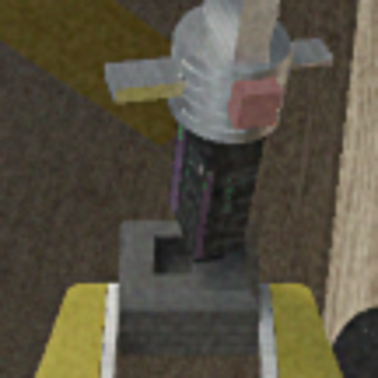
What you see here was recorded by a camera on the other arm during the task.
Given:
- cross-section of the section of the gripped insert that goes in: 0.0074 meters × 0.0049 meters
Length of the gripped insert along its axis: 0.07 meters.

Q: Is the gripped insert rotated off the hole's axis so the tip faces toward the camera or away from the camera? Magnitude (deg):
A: 3 degrees toward
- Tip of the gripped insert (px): (200, 247)
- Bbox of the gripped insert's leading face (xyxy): [182, 231, 219, 263]
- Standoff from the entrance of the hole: 0.3 cm
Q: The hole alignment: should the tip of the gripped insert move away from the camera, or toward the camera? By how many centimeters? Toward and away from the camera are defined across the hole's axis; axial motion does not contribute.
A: 0.1 cm away
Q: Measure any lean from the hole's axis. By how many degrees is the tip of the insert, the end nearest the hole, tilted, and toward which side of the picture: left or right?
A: 6° to the left
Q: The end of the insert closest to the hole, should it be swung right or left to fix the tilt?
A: It should be swung right.
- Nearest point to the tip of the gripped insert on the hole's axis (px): (172, 242)
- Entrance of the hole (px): (172, 254)
